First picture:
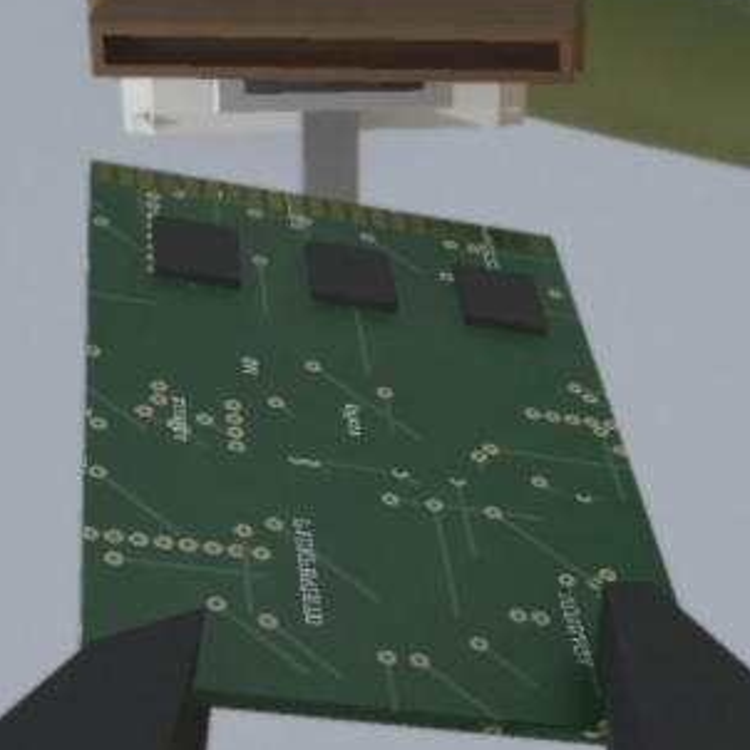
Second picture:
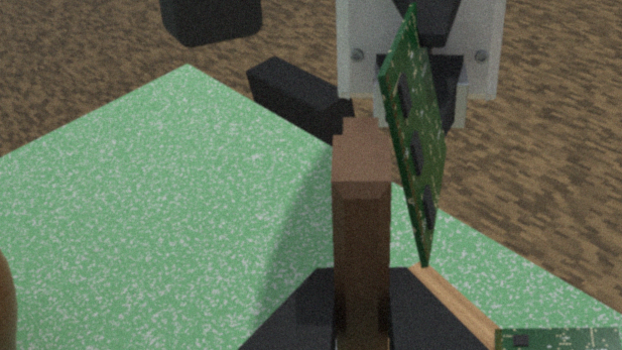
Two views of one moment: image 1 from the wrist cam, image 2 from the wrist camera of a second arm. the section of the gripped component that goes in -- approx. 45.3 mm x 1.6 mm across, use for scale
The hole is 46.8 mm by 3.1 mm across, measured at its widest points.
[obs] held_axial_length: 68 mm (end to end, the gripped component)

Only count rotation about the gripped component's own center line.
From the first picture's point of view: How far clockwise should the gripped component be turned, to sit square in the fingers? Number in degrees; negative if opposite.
-14
